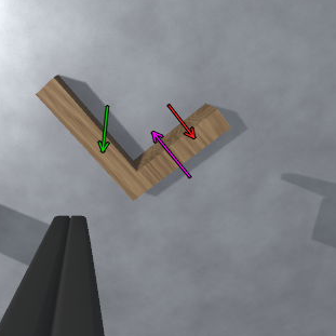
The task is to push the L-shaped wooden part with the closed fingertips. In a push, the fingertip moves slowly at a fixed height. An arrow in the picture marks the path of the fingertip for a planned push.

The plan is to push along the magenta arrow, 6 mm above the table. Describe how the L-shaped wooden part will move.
It slides, and turns counterclockwise by about 10° (seen from above).
